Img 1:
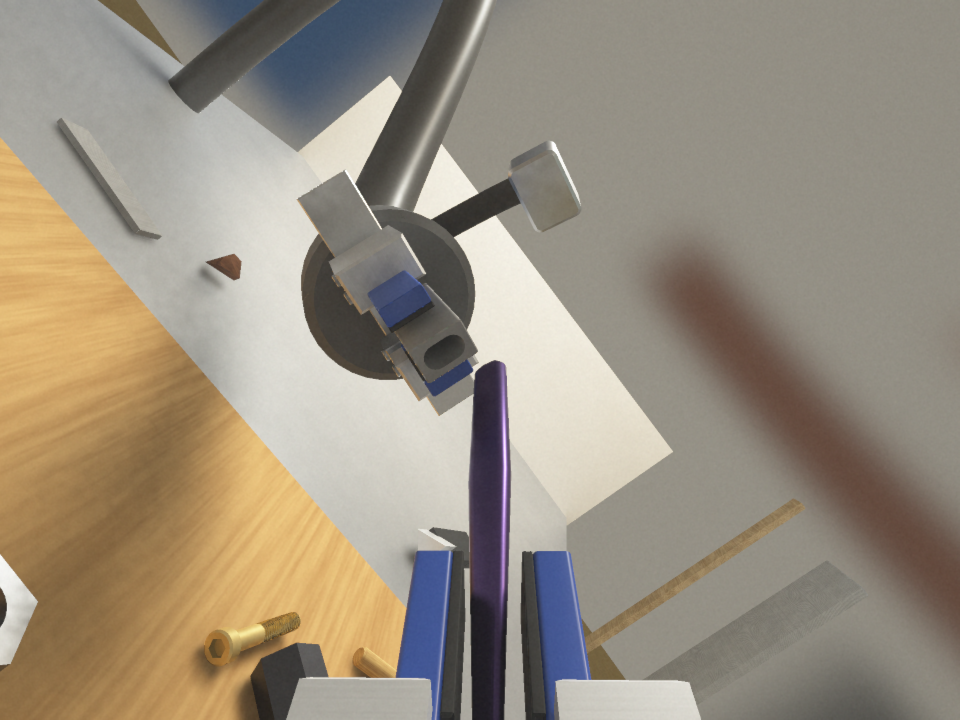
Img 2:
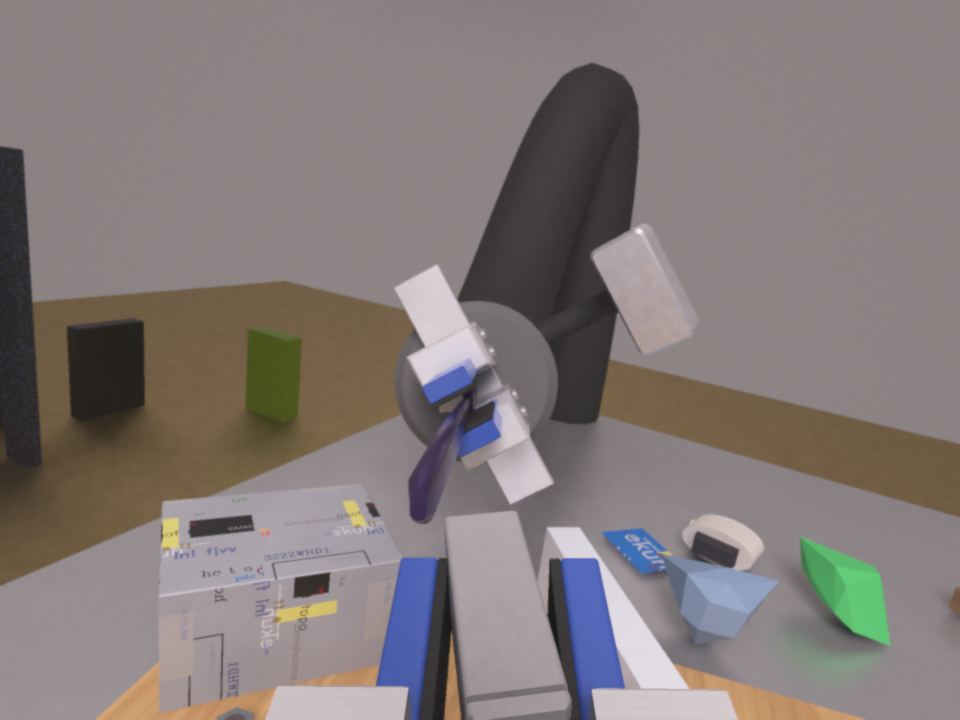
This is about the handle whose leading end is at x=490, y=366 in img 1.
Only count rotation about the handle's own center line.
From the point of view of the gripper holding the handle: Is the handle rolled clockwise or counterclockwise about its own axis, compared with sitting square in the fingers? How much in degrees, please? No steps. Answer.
Counterclockwise, 27°
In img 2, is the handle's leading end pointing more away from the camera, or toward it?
Toward
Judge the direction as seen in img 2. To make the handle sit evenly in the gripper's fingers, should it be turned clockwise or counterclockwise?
Counterclockwise
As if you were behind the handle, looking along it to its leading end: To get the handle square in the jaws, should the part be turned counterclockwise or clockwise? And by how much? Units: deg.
Clockwise, 27°
